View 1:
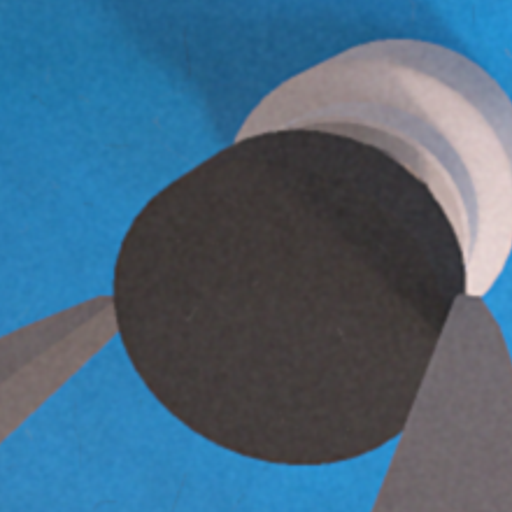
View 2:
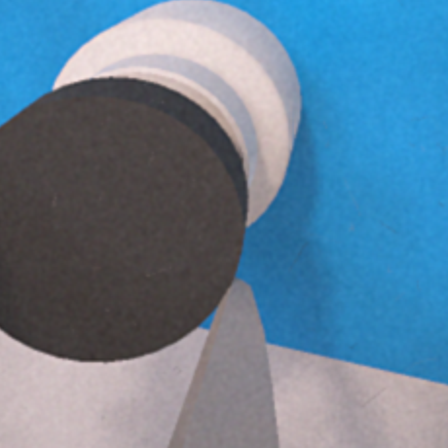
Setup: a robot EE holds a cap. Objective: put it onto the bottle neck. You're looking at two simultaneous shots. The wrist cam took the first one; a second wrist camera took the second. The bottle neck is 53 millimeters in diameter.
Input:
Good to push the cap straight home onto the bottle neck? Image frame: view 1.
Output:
No. Tilt the cap's tail end 4.0° right and 3.8° up in the image, pivoting on its leading end. Then push it straight on.

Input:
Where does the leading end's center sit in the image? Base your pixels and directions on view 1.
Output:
(315, 275)

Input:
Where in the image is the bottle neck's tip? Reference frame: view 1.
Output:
(343, 239)

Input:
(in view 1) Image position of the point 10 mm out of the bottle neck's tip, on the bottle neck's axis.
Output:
(327, 259)

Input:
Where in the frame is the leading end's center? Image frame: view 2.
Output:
(118, 200)

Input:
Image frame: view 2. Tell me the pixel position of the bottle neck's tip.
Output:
(143, 169)

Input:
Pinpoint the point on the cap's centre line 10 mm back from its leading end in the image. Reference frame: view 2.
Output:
(106, 221)

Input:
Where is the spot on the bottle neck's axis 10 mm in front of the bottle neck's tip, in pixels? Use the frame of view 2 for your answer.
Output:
(129, 187)

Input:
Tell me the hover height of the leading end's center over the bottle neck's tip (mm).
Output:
17.2

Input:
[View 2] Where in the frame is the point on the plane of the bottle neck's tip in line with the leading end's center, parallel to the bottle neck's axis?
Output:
(143, 169)

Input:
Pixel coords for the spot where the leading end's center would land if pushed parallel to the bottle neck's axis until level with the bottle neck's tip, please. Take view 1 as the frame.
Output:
(343, 239)
